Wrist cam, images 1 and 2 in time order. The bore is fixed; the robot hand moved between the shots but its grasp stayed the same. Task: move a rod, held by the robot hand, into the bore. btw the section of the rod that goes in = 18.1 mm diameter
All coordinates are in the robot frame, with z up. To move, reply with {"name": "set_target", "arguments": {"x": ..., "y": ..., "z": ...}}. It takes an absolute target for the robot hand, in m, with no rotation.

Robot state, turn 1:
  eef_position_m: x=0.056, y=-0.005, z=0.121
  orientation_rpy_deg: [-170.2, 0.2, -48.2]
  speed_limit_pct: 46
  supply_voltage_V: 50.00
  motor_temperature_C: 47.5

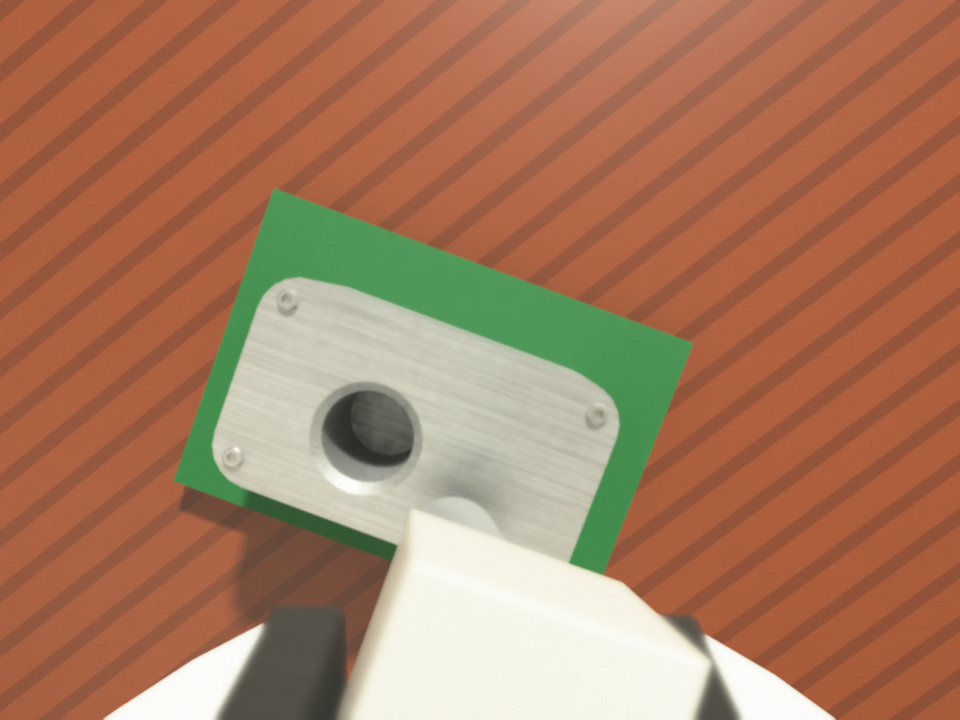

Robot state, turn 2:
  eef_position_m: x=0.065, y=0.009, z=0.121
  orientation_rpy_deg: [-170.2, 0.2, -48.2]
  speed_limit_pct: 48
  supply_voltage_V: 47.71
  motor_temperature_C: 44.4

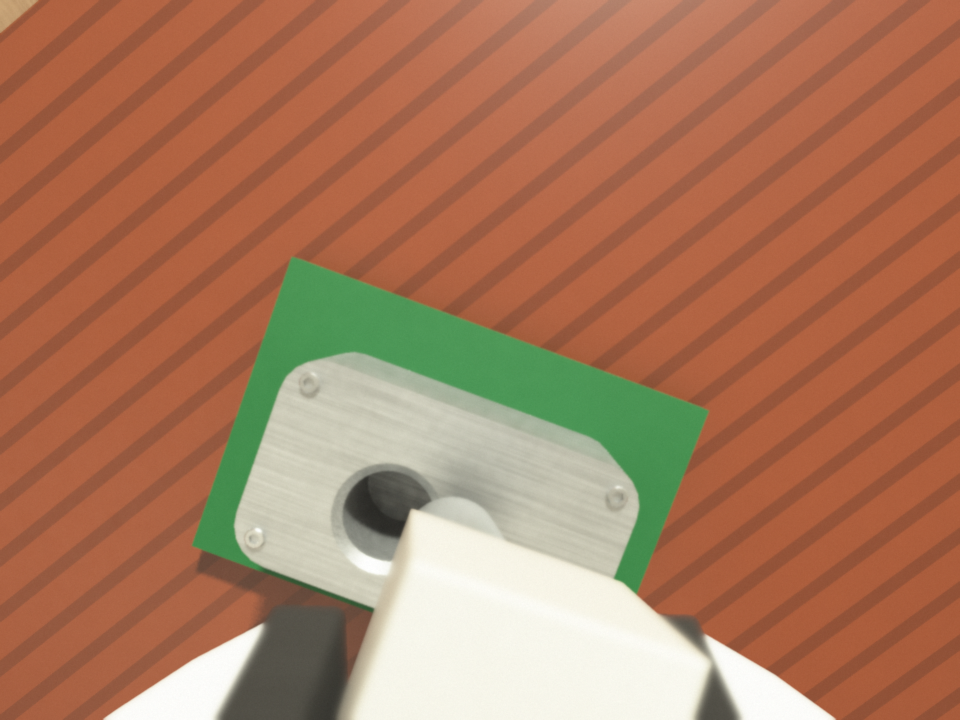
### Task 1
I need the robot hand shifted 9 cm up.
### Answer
{"name": "set_target", "arguments": {"x": 0.065, "y": 0.009, "z": 0.211}}
